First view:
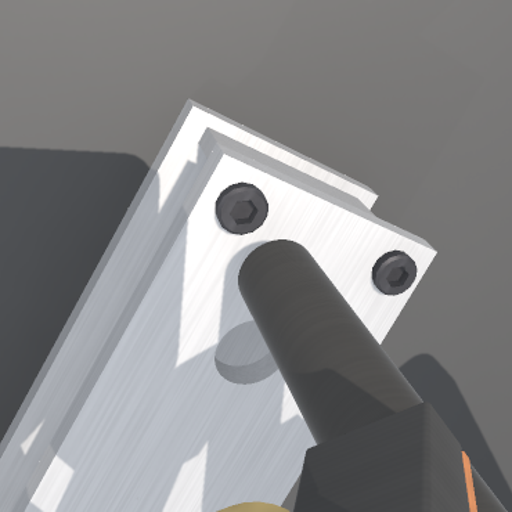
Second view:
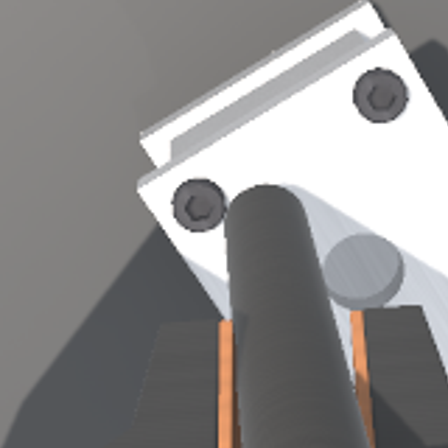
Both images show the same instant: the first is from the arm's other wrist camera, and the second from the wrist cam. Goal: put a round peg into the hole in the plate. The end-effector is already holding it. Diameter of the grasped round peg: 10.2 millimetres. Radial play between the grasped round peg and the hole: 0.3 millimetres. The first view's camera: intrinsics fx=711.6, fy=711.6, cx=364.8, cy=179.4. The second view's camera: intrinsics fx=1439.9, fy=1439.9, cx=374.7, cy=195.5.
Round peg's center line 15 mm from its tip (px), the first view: (314, 335)
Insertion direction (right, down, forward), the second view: [-0.14, -0.30, 0.94]
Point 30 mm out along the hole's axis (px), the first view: (317, 506)
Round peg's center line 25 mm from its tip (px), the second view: (278, 293)
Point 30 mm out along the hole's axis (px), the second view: (399, 367)
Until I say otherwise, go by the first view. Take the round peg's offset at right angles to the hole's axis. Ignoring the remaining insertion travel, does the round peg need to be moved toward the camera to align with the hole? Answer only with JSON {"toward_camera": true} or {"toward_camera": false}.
{"toward_camera": false}
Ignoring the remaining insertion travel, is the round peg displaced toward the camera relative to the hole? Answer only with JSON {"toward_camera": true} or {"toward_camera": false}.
{"toward_camera": true}
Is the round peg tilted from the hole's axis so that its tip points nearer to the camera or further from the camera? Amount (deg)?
1° further
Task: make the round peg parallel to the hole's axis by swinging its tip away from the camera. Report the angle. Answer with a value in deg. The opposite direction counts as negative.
-1
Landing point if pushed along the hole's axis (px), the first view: (263, 252)
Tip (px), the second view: (265, 224)
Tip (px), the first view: (276, 275)
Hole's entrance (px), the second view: (363, 272)
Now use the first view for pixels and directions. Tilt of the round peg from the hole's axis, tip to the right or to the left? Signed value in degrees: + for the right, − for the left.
-1
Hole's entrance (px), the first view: (252, 352)
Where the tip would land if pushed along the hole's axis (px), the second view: (262, 207)
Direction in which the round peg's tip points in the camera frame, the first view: [-0.39, -0.33, 0.86]
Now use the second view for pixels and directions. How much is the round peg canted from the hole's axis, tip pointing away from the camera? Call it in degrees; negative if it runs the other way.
1
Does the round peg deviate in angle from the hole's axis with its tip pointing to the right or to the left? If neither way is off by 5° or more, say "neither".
neither
